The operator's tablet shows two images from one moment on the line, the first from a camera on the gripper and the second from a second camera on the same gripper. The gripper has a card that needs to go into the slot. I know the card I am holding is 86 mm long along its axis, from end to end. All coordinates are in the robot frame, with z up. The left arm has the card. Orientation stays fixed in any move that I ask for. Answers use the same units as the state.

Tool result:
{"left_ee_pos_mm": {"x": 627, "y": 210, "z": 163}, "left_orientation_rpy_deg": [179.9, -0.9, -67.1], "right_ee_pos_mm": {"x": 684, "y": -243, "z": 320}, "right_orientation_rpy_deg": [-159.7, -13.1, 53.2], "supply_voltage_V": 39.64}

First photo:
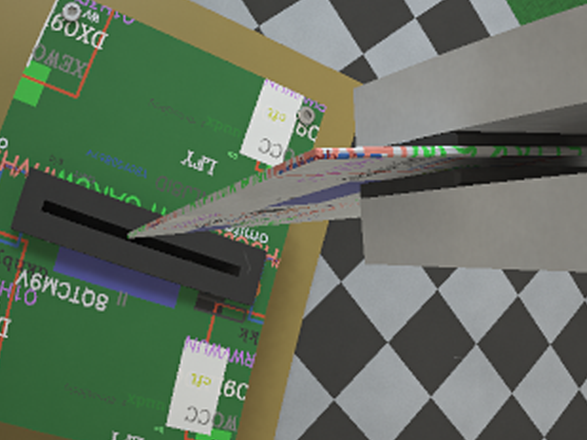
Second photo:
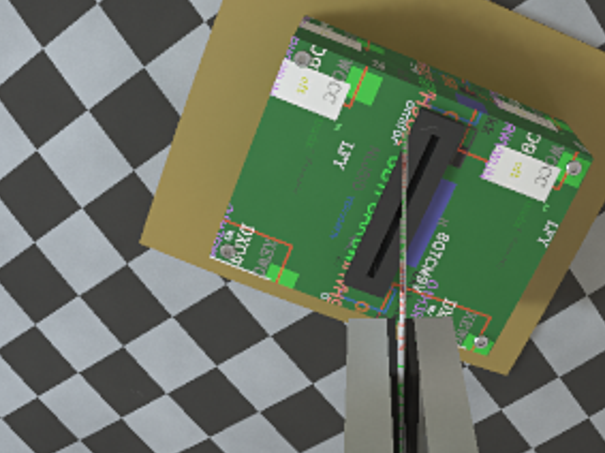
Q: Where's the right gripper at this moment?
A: {"x": 684, "y": -243, "z": 320}
